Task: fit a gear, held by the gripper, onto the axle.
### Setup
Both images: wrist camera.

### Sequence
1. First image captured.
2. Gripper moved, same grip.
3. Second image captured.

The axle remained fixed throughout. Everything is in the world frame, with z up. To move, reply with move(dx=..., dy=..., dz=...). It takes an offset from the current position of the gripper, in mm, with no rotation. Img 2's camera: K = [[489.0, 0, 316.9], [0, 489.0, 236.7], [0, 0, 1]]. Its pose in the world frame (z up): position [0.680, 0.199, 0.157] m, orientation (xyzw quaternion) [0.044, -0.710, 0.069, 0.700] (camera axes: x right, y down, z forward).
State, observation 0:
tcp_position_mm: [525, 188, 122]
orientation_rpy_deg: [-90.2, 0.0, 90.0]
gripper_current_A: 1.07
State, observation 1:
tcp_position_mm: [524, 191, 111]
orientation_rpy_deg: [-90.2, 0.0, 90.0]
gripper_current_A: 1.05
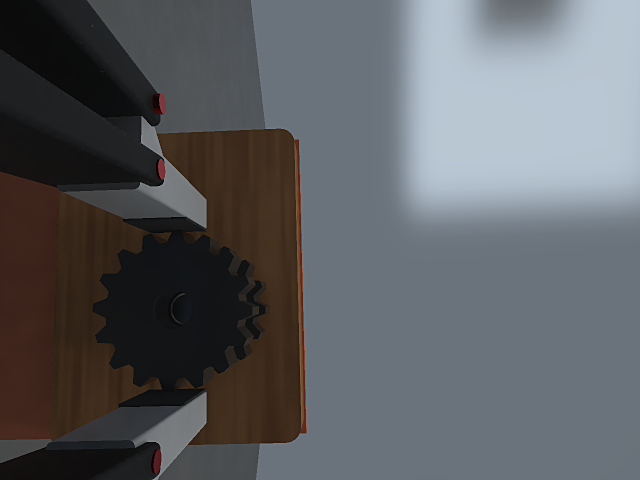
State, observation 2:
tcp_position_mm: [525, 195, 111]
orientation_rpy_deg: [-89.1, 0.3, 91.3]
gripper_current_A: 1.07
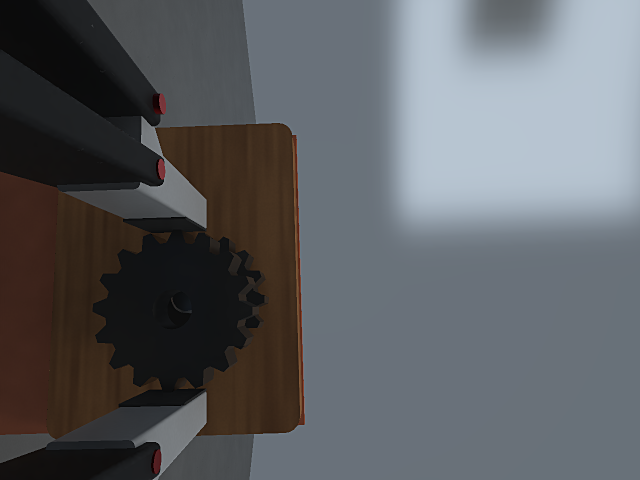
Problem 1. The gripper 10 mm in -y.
move(dx=0, dy=-10, dz=0)
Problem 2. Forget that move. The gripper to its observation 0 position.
move(dx=0, dy=-7, dz=11)
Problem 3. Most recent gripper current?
1.07 A
